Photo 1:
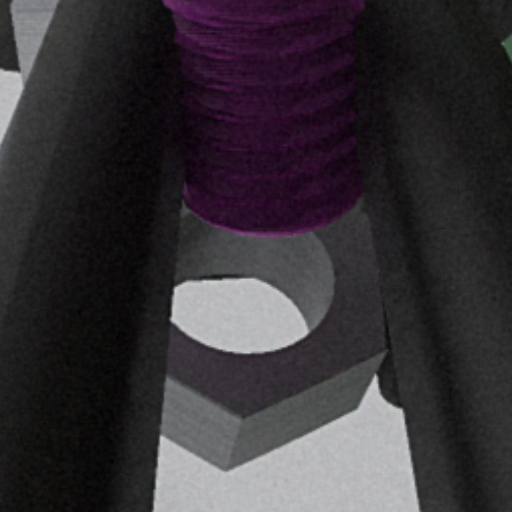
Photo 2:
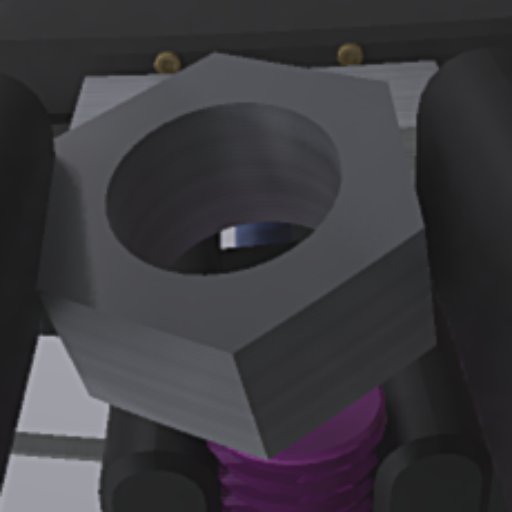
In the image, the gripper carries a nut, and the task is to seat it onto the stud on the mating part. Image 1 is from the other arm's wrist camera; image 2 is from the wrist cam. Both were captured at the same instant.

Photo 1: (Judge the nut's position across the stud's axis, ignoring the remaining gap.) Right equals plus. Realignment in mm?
3.7 mm

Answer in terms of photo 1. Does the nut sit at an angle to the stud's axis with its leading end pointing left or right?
Right

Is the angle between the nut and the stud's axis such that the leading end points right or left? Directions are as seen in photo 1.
Right

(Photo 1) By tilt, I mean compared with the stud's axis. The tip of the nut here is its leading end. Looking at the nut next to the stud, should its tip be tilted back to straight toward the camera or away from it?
Its tip should be tilted back away from the camera.

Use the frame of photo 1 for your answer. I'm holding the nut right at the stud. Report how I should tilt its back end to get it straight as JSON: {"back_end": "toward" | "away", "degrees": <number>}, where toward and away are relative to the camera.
{"back_end": "toward", "degrees": 17}

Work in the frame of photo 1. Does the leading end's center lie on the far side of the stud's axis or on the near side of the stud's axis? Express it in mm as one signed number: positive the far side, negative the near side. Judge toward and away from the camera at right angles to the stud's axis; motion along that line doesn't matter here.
2.8

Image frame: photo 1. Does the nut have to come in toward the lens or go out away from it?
in
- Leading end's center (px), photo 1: (243, 274)
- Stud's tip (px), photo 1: (273, 183)
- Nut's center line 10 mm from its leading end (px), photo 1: (234, 315)
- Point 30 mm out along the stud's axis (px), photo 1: (280, 375)
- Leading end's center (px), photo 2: (255, 300)
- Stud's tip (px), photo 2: (294, 397)
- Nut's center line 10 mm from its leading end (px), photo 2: (236, 234)
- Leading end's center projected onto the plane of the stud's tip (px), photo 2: (259, 415)
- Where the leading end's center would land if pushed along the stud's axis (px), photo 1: (237, 169)

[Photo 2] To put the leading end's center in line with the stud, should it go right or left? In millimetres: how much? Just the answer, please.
Right, 3.7 mm
